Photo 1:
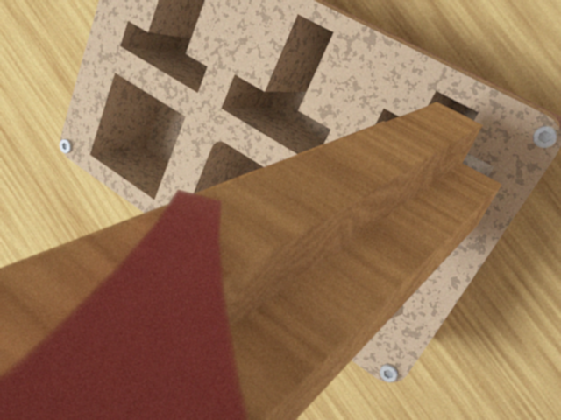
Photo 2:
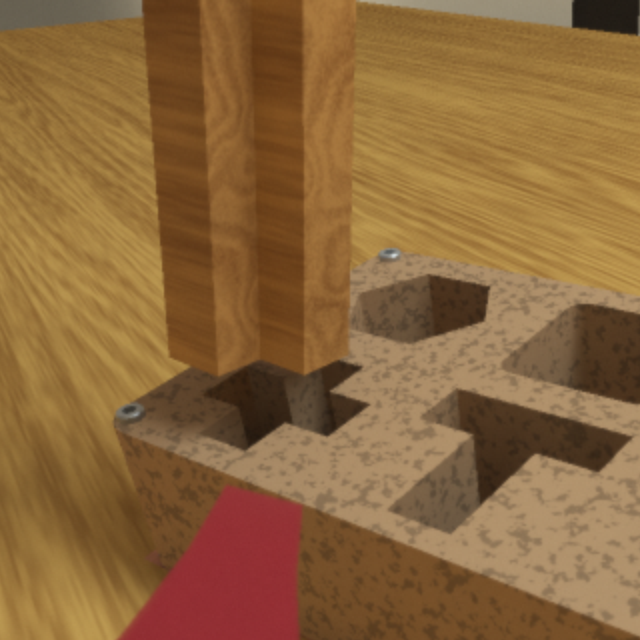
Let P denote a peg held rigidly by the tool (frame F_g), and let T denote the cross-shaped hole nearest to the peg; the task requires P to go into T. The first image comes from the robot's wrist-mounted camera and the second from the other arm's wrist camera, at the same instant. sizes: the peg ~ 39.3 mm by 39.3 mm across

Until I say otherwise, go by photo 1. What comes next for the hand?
Swing the peg's rear end 8.4 deg right and 7.0 deg up in the image, pivoting on its tip. Move the peg 4 mm left and 3 mm up in the image. Then guide it straight in.
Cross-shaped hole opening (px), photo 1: (425, 156)
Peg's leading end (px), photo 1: (429, 172)
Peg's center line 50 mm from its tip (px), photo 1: (352, 222)
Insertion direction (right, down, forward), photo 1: [0.44, -0.18, 0.88]
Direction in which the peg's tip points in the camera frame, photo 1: [0.57, -0.29, 0.77]
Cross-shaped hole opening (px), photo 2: (284, 399)
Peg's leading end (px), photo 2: (259, 340)
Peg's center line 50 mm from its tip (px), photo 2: (252, 103)
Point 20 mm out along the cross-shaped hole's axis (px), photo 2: (266, 319)
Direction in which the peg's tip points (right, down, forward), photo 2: [-0.06, 0.87, 0.50]
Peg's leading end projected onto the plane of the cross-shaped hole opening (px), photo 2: (270, 392)
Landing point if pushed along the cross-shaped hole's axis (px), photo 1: (437, 167)

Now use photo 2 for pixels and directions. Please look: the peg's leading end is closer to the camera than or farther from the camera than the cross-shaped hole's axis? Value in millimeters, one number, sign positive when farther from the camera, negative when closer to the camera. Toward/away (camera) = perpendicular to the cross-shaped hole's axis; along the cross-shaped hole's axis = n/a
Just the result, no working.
5

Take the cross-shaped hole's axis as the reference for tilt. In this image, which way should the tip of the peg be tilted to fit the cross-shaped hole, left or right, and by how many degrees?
Right, 10.6 degrees

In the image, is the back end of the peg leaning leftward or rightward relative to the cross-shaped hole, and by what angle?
Rightward, 10.6°
